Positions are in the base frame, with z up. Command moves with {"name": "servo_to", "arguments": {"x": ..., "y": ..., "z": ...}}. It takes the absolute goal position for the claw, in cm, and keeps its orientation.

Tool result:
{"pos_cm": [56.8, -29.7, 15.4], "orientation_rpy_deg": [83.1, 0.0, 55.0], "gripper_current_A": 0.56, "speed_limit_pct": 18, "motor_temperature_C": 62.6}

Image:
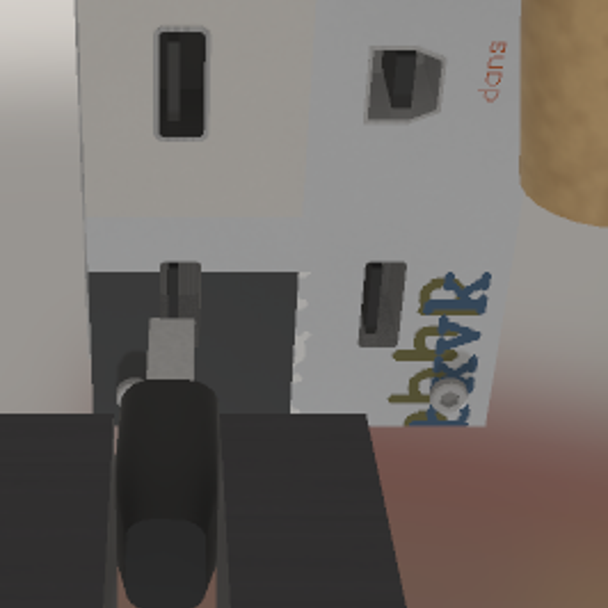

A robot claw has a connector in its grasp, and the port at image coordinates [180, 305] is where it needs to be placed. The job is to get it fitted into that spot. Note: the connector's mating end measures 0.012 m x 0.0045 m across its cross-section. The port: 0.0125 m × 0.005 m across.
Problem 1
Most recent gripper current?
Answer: 0.56 A
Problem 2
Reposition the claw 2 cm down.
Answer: {"name": "servo_to", "arguments": {"x": 56.8, "y": -29.7, "z": 13.4}}
